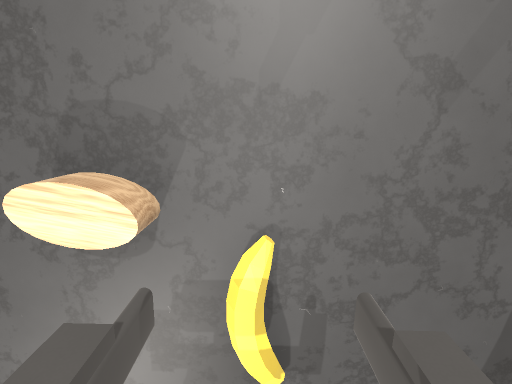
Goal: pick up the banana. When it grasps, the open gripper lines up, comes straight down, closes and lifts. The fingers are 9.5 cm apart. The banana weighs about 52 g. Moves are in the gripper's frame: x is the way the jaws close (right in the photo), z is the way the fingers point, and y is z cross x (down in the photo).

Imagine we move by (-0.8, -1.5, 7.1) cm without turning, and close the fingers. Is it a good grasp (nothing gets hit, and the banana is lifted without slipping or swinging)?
No.

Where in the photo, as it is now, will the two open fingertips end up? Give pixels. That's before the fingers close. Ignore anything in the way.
(178, 226) and (311, 229)

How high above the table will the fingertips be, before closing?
1.3 cm

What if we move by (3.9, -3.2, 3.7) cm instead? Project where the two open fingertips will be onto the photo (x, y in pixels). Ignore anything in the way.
(241, 221) and (405, 224)

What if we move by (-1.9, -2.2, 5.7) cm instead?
(156, 223) and (299, 226)

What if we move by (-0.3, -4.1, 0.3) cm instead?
(145, 224) and (354, 228)
